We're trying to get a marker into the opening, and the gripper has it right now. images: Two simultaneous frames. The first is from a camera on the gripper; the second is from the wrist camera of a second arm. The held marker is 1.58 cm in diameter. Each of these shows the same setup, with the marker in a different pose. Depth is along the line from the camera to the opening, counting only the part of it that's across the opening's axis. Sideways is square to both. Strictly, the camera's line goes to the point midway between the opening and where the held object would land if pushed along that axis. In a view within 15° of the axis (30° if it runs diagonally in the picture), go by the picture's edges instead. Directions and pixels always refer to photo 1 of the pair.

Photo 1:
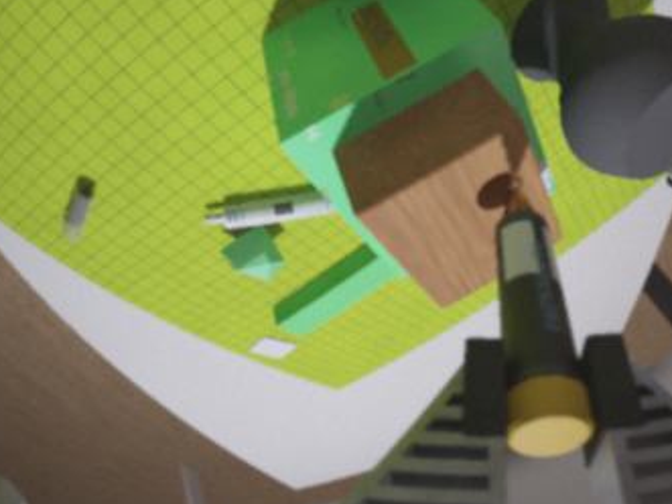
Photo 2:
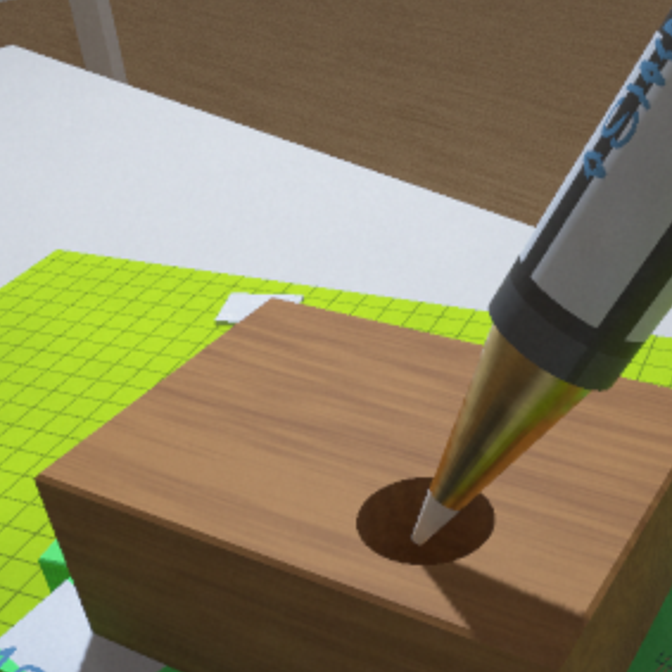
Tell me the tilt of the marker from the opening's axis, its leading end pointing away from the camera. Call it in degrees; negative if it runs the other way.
28

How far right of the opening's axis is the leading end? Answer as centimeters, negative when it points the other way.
0.56

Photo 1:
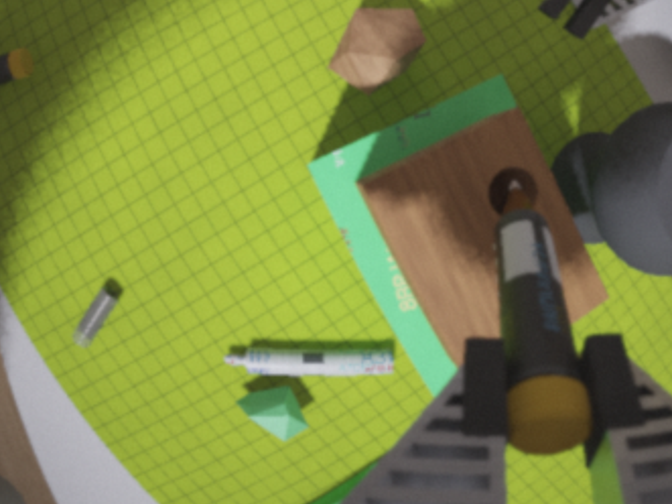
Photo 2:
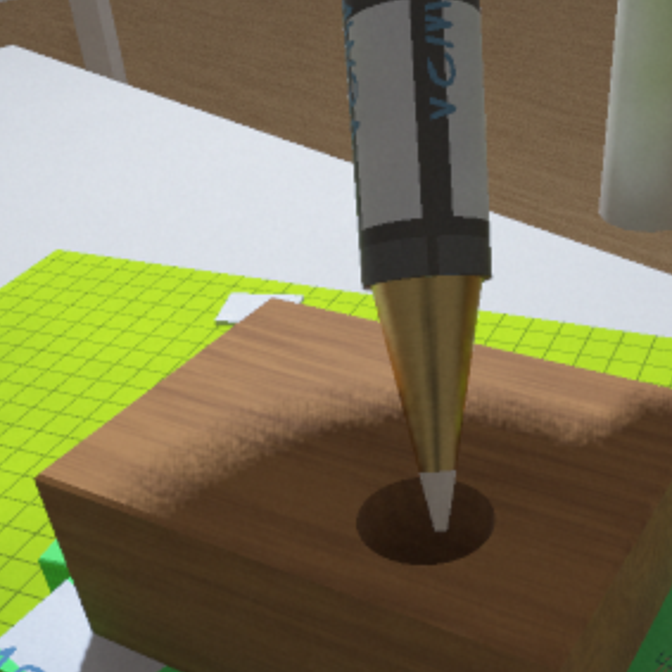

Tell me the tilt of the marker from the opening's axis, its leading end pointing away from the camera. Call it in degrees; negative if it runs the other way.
15

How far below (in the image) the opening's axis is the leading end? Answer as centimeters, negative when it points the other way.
-0.36

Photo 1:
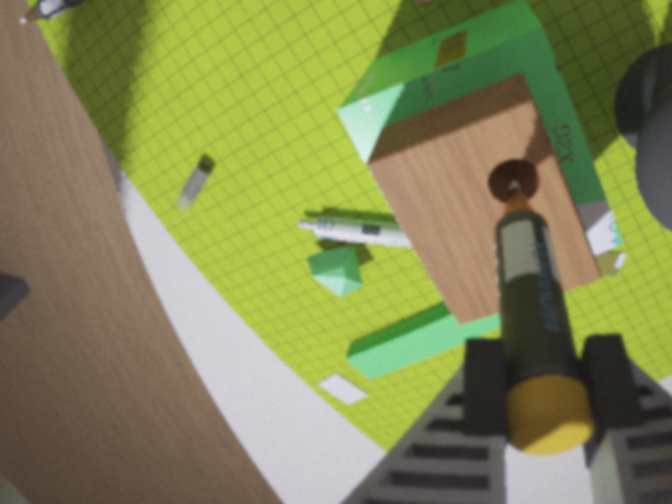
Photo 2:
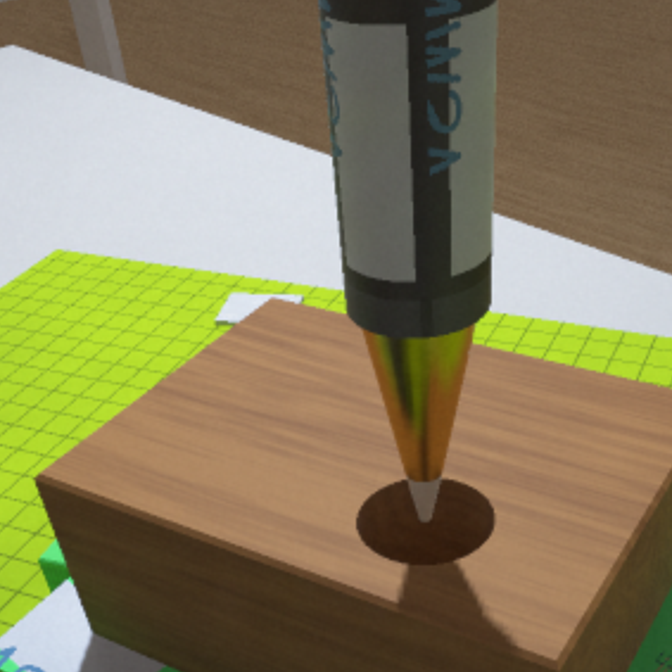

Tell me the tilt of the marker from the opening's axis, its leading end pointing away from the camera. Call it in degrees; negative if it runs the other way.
0

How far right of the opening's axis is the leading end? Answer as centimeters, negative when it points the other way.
0.00
